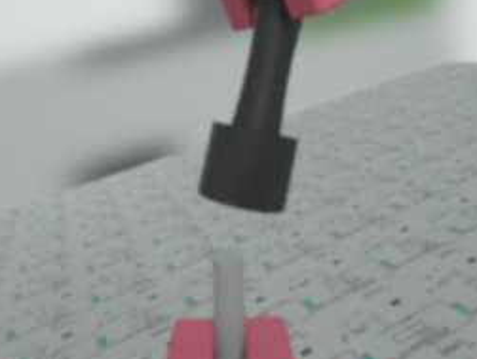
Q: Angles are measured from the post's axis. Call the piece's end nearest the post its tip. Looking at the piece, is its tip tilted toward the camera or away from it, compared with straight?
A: toward

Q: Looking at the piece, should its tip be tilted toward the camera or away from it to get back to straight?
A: away

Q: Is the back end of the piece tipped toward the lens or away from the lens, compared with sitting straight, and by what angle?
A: Away from the lens, 12°

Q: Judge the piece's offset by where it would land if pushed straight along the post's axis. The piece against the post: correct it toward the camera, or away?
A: toward the camera

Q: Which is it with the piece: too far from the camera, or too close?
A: Too far from the camera, 1.7 mm.

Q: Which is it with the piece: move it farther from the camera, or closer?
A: Move it closer to the camera, 1.7 mm.

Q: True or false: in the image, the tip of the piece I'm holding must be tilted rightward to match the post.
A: True

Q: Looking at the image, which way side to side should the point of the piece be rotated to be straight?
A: Right

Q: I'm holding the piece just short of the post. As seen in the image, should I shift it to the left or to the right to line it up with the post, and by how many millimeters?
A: To the left, 2.5 mm

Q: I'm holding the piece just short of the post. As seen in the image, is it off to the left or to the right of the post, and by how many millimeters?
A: To the right, 2.5 mm
